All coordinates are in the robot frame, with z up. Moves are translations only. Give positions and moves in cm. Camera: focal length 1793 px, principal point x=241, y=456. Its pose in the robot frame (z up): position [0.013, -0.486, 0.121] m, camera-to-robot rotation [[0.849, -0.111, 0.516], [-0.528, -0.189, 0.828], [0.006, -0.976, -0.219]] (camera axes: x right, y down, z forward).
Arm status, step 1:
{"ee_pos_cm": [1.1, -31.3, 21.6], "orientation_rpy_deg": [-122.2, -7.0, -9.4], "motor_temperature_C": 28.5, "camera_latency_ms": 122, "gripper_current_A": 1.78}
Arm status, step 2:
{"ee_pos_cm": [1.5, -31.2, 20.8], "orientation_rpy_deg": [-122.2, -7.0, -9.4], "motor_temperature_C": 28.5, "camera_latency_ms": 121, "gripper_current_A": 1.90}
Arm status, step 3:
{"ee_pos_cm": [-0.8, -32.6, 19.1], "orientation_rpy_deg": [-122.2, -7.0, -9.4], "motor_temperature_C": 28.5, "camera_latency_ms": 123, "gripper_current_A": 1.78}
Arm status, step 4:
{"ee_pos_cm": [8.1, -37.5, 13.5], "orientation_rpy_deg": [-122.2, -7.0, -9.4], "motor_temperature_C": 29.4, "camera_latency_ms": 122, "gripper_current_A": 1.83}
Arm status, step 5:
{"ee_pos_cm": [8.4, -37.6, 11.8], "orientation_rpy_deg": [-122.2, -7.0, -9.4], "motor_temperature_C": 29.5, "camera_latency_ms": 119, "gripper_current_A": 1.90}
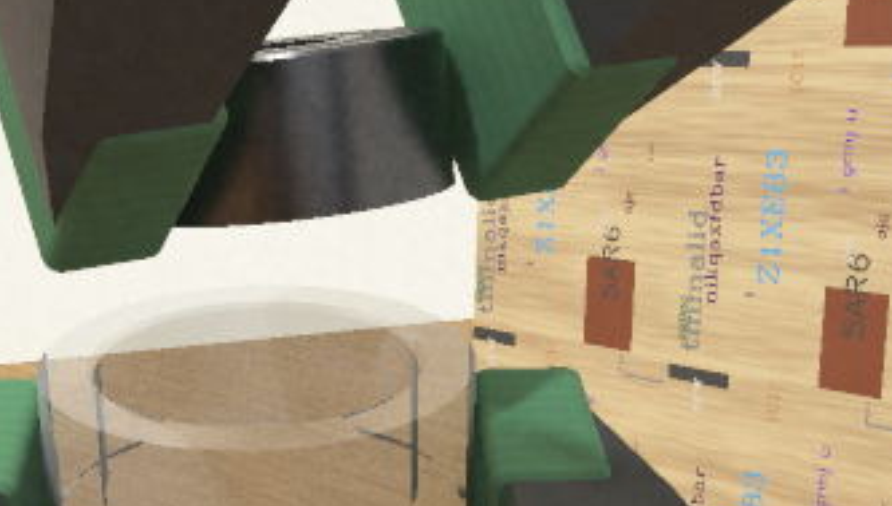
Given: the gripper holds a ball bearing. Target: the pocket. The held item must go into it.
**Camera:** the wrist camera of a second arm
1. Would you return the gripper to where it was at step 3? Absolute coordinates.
[-0.8, -32.6, 19.1]
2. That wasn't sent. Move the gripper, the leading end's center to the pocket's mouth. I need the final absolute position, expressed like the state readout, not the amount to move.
[8.4, -37.2, 10.6]
